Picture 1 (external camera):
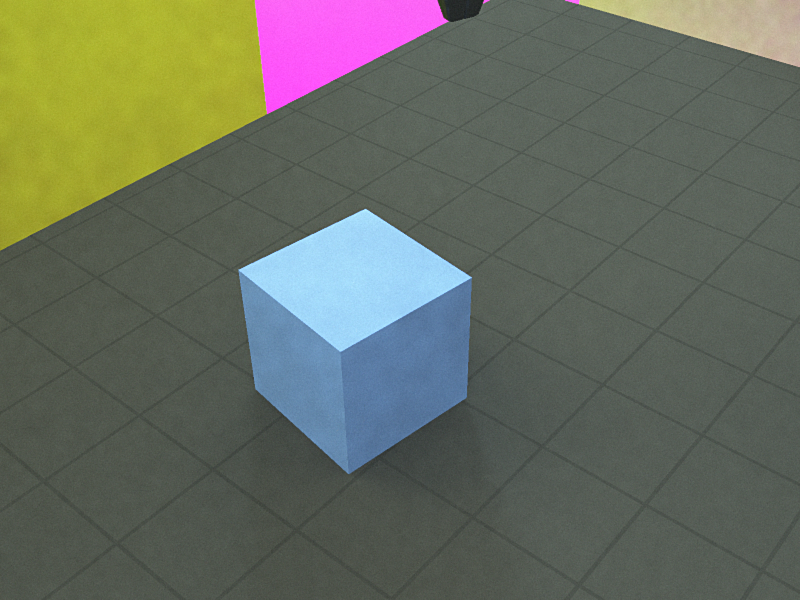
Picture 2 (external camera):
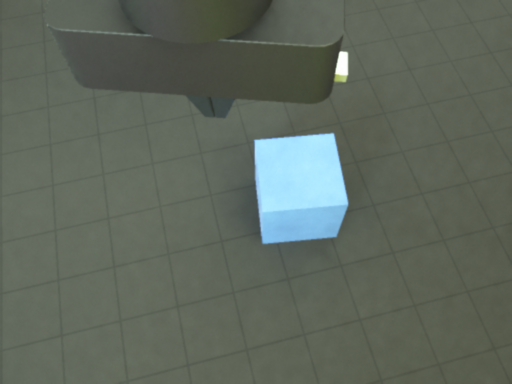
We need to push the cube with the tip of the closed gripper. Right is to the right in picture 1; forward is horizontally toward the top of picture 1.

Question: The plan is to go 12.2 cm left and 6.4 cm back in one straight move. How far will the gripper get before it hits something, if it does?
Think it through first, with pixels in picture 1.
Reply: Path of the gripper's tip: [461, 17] to [55, 110]
Height above the table: 14.1 cm to 14.1 cm
Nothing is in the way.
Answer: All the way
